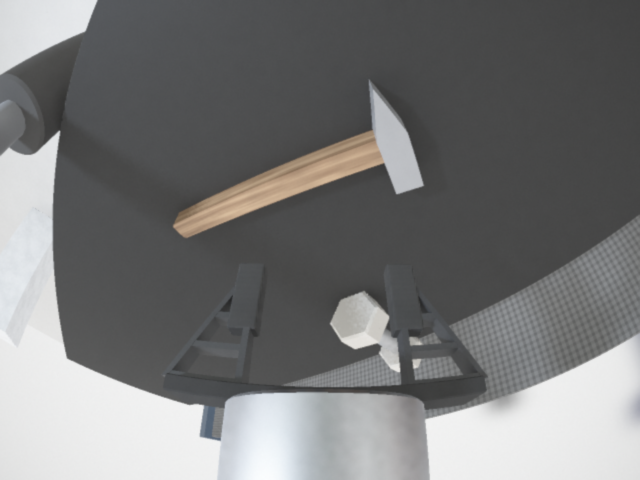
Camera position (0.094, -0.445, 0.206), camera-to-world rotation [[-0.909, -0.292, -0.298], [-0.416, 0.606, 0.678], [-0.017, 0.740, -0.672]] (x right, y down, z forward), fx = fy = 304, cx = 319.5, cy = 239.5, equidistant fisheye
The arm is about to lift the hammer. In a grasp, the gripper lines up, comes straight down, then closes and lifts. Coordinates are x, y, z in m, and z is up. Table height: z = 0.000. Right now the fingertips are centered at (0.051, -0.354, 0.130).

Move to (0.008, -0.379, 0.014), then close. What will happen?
It's held firmly, and lifts cleanly.

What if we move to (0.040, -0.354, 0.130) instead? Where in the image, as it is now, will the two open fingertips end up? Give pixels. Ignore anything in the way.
(292, 276) and (405, 276)

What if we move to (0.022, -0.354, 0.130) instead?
(330, 286) and (435, 285)

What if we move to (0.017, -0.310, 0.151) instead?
(301, 360) and (393, 359)

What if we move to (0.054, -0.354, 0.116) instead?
(265, 241) and (375, 241)

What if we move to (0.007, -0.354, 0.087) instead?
(353, 226) and (436, 227)

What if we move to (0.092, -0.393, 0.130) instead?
(184, 164) and (342, 158)

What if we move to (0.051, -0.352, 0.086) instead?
(277, 202) and (371, 202)
